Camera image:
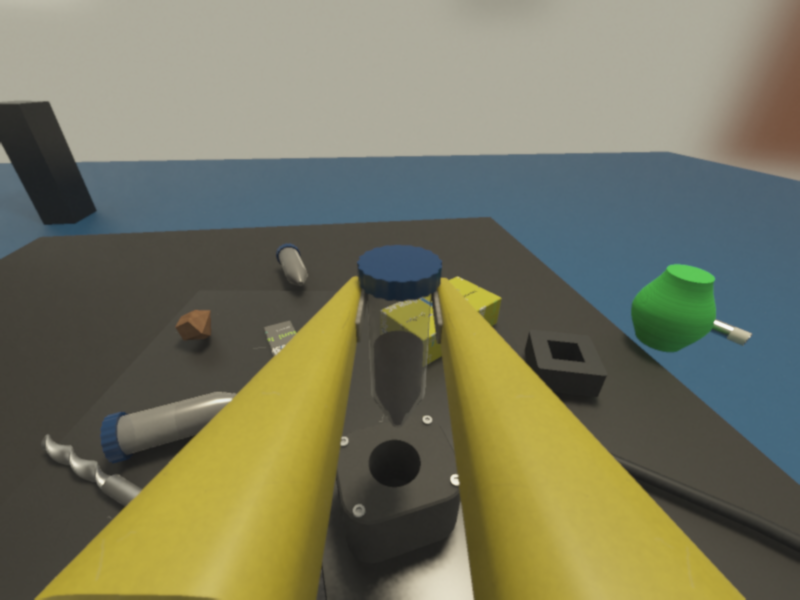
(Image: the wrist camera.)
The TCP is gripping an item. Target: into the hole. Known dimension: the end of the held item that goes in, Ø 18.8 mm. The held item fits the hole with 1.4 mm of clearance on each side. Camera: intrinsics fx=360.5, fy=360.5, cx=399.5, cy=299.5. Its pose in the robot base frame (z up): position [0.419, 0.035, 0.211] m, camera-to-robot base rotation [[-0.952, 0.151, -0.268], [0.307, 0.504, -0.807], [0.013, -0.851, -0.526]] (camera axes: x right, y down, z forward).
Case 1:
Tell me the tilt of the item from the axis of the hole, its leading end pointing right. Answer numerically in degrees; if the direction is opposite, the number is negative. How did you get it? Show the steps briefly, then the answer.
Leading end at (397, 422)
50 mm back along its center line: (399, 310)
If it were straight, that would be at (399, 310)
The difference has a component of 0.0 px left
At about 3.34 px/mm, that's 0.0 / 3.34 = 0.0 mm
Its top leans asin(0.0 / 50) = 0° that way
So: 0
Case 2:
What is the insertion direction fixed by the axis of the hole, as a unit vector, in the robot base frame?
[0.00, 0.00, -1.00]
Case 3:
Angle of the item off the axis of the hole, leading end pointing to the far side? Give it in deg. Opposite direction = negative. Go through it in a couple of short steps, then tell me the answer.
If it were straight, the item would be seen about 40° from end-on
It's seen about 40° from end-on
Its top leans 40 - 40 = 0°
So: 0
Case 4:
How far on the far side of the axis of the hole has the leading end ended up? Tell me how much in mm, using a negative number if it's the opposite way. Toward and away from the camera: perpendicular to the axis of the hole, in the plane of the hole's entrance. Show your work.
Leading end at (397, 422), hole at (394, 462)
Gap along the axis ≈ 25.5 mm
Pushed straight in, it lands at (396, 464)
Its miss has a component of 2.4 px to the near side
Scale that way ≈ 2.22 px/mm
Offset = 2.4 / 2.22 = 1.1 mm
So: -1.1
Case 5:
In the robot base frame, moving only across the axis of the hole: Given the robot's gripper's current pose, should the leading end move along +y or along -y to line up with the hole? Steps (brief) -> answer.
Move right ≈ -0.9 mm, along [-0.95, 0.31, 0.00]
Move to the far side ≈ 1.1 mm, along [-0.31, -0.95, 0.00]
y: -0.9 × 0.31 + 1.1 × -0.95 = -1.3 mm
So: -y
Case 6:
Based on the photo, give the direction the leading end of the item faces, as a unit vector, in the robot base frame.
[0.00, 0.00, -1.00]
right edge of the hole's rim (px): (420, 462)
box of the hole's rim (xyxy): [368, 439, 420, 487]
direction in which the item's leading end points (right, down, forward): [-0.01, 0.85, 0.53]
